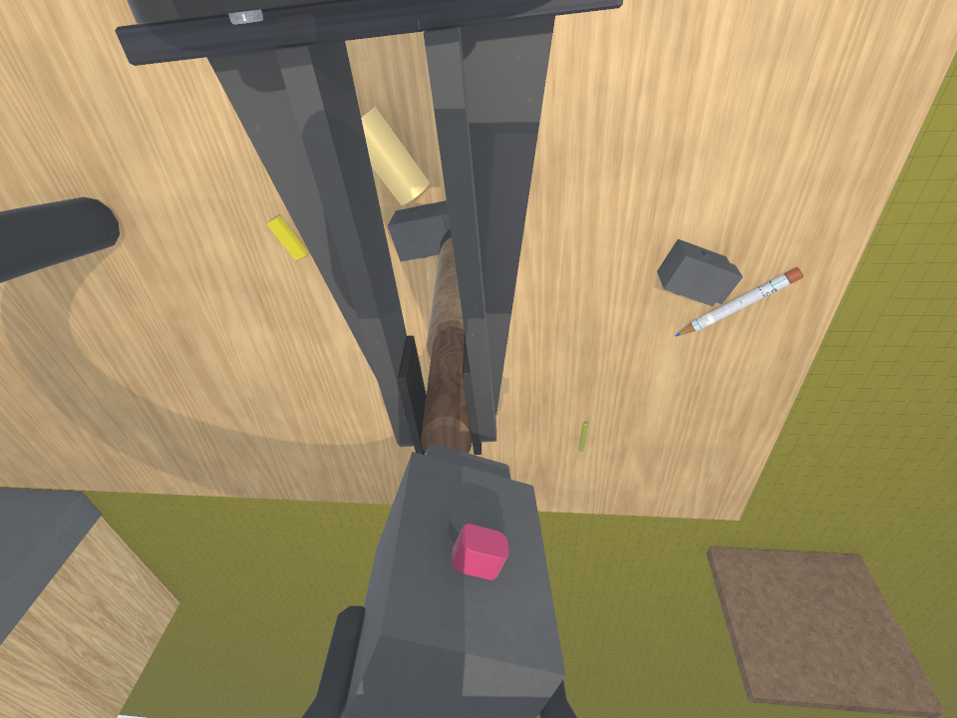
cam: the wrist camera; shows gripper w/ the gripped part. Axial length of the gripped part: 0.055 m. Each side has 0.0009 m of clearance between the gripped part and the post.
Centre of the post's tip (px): [446, 446]
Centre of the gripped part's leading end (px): [453, 495]
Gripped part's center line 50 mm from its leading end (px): [444, 683]
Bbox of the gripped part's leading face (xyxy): [398, 441, 511, 542]
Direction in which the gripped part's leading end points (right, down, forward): [-0.01, -0.44, 0.90]
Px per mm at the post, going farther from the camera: 2.2
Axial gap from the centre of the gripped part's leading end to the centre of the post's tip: 19 mm
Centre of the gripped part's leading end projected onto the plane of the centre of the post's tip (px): [456, 442]
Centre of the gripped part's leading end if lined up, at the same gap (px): [442, 498]

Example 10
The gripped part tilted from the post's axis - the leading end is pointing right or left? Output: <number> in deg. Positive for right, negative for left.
0

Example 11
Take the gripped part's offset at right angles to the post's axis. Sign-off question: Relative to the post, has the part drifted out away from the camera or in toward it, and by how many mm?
In toward the camera, 2 mm

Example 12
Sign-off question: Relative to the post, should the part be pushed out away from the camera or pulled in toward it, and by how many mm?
Out away from the camera, 2 mm

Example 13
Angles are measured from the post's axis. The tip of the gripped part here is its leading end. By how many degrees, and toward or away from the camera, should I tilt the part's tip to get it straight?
14 degrees, toward the camera.

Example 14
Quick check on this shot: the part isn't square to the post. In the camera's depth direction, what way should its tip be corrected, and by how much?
Toward the camera, 14°

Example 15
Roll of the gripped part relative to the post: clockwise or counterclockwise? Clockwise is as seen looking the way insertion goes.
Clockwise

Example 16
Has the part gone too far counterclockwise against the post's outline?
No

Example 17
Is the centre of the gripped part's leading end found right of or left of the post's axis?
Right

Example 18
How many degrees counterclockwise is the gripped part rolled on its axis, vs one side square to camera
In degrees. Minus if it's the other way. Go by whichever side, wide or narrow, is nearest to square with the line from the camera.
-17

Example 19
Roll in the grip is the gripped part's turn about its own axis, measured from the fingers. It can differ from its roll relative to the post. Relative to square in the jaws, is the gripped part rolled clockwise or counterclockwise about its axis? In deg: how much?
Clockwise, 18°
